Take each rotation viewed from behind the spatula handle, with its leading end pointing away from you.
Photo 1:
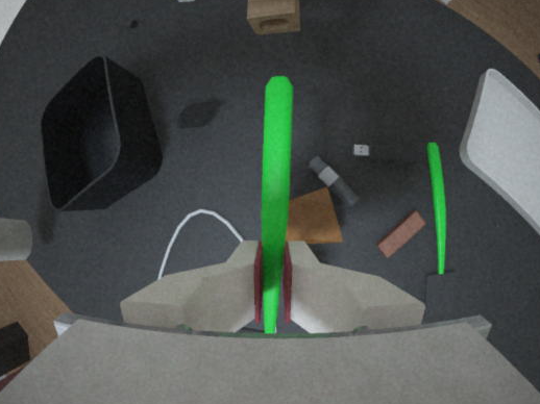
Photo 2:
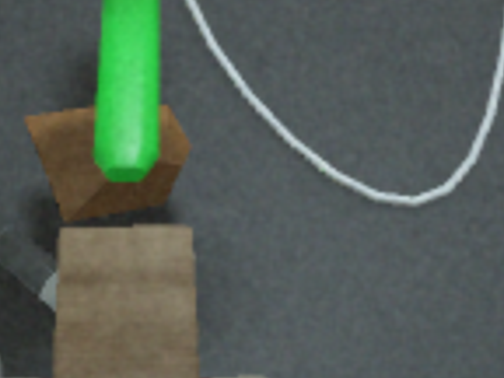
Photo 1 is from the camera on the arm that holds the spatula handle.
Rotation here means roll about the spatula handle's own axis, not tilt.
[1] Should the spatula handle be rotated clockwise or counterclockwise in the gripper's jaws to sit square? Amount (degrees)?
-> clockwise, 13°
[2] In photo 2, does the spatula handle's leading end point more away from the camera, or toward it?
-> toward
